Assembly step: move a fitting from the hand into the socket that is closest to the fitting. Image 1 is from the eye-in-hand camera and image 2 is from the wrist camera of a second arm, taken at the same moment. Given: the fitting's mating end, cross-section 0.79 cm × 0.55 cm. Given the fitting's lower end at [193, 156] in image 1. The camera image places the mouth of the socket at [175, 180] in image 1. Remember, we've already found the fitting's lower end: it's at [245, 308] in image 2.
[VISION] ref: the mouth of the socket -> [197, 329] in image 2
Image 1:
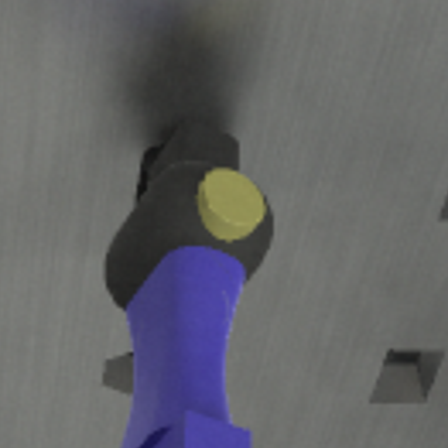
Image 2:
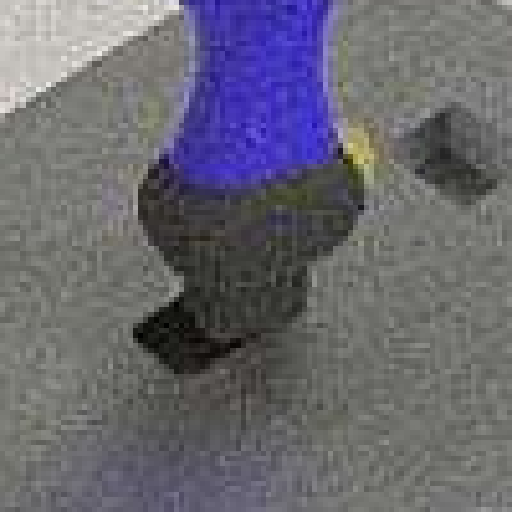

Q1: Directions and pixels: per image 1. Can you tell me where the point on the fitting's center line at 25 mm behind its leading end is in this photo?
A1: [176, 406]
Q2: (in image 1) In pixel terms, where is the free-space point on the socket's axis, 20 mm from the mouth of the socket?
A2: [191, 374]
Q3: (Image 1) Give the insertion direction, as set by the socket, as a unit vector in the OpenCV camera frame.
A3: [-0.10, -0.67, 0.74]
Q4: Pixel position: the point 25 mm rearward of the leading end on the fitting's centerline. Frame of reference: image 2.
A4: [261, 26]
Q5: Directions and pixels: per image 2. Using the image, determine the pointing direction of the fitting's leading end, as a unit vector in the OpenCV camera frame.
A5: [0.09, 0.72, 0.69]
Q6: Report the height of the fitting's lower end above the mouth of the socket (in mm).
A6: 0.6 mm
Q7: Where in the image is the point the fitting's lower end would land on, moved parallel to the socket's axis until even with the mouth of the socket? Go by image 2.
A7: [244, 313]
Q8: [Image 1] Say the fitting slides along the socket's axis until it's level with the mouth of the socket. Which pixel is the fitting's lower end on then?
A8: [193, 151]
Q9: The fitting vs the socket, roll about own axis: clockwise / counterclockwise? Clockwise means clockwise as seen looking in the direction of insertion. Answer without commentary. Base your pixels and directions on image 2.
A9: clockwise
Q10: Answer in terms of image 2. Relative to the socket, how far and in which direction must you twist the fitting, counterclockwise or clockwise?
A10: Twist it 19° counterclockwise.
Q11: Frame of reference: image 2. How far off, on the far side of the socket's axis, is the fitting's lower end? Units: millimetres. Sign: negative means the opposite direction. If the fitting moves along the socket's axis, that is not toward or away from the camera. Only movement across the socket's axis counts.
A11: 2.3
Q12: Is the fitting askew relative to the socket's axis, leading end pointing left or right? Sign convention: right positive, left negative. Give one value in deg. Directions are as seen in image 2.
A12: 6
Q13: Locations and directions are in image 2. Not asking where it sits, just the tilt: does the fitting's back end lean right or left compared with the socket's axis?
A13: left
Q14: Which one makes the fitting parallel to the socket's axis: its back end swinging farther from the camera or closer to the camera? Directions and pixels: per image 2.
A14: closer
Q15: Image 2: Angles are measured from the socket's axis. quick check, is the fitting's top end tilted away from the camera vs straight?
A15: yes
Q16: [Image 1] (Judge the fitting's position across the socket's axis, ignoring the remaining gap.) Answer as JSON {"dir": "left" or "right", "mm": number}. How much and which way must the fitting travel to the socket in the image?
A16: {"dir": "left", "mm": 1.8}
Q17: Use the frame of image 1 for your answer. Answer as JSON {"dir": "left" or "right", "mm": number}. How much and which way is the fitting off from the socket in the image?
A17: {"dir": "right", "mm": 1.8}
